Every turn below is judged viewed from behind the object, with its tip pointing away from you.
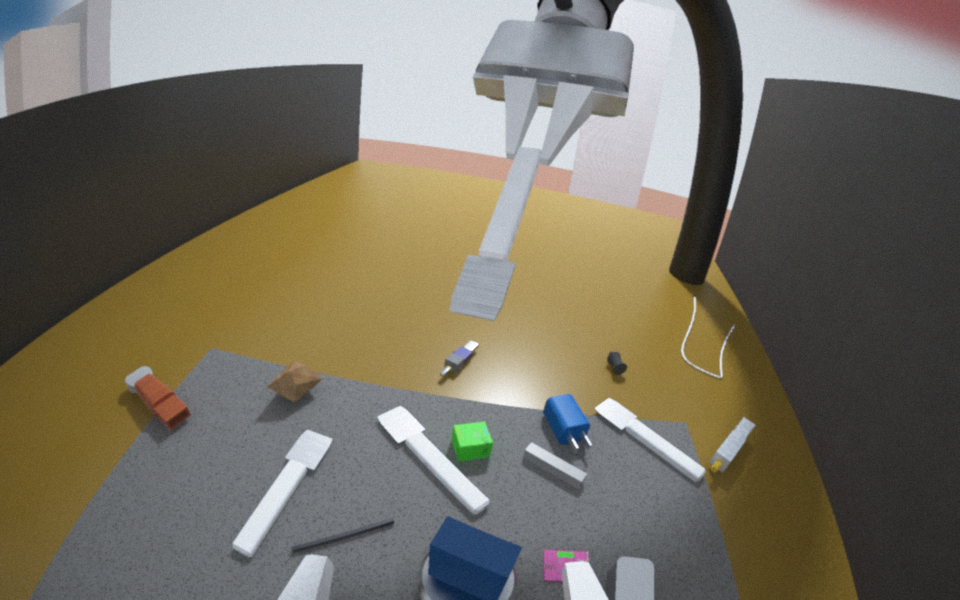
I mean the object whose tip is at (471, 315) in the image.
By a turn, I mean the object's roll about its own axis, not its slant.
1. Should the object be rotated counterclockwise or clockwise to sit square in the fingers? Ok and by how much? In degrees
counterclockwise, 4.7°

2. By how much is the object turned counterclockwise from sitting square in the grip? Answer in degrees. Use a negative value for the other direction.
-4.7
